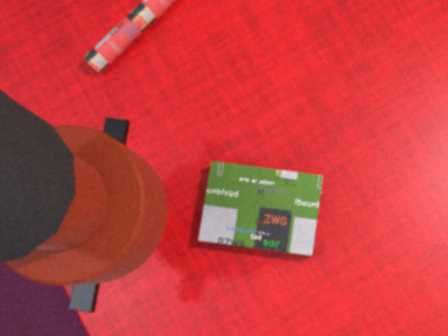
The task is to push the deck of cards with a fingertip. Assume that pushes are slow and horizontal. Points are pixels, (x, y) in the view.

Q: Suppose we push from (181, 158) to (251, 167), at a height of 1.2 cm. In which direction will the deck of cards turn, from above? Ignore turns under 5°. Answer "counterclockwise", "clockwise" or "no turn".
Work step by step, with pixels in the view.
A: In the view, it goes mostly right.
The center of mass is at (262, 208).
The push's line passes above the center of mass.
Pushing right, above the center of mass, turns it clockwise.
Answer: clockwise
